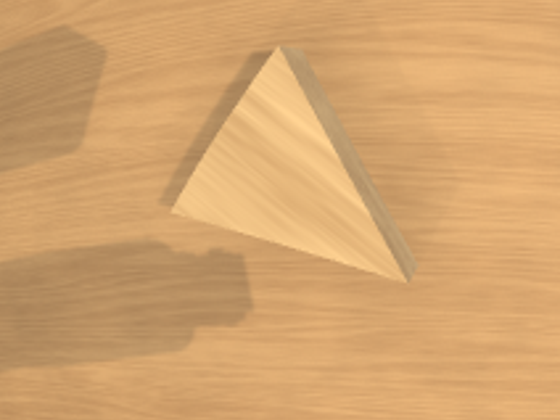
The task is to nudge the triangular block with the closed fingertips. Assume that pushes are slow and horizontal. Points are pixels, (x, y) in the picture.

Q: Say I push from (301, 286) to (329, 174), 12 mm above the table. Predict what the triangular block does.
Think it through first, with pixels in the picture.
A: In the picture, it goes mostly up.
The center of mass is at (291, 175).
The push's line passes right of the center of mass.
Pushing up, right of the center of mass, turns it counterclockwise.
Answer: It slides, and turns counterclockwise by about 30° (seen from above).
